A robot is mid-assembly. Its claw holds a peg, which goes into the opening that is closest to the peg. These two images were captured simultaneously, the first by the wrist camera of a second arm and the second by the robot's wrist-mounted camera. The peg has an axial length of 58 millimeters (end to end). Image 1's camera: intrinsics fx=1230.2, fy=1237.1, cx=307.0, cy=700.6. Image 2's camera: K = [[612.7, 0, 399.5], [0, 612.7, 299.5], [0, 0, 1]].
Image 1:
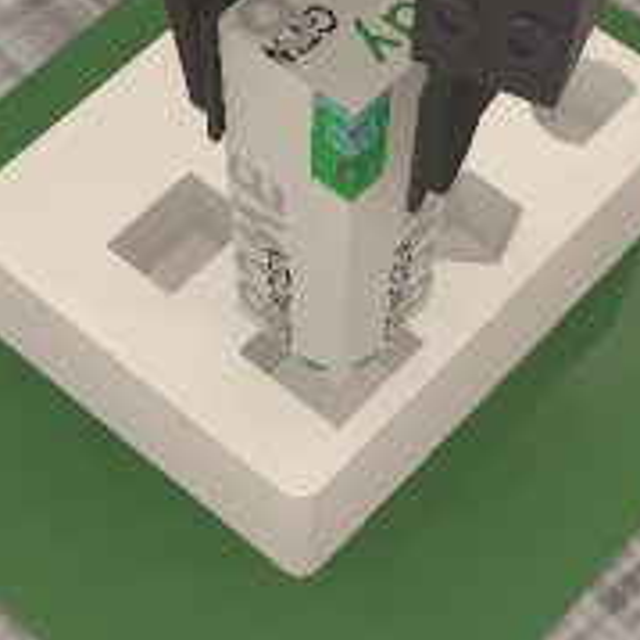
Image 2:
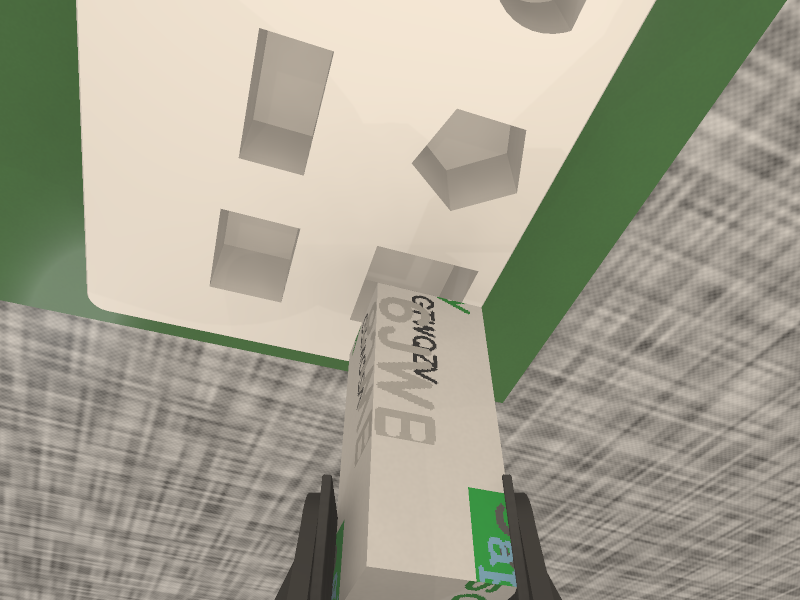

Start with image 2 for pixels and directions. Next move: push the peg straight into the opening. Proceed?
Yes. It's lined up and straight, so guide it straight in.
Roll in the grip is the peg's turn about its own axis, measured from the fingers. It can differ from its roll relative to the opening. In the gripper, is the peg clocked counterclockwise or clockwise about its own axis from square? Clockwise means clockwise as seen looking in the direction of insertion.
clockwise
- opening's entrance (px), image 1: [331, 346]
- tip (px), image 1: [334, 307]
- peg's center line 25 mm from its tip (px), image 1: [338, 202]
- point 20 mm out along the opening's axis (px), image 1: [334, 273]
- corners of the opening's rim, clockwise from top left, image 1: [237, 351], [325, 268], [426, 342], [338, 429]
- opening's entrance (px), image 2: [411, 296]
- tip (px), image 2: [413, 331]
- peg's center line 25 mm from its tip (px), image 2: [415, 425]
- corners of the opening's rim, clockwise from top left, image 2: [377, 245], [478, 271], [441, 340], [349, 319]
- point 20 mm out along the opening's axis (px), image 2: [413, 360]
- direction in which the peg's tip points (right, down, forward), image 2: [0.00, -0.68, 0.73]
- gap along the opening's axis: 11.5 mm
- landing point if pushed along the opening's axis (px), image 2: [412, 296]
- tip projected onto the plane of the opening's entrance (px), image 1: [332, 347]
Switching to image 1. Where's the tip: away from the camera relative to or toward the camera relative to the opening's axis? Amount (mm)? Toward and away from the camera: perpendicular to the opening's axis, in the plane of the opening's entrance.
toward, 0.1 mm
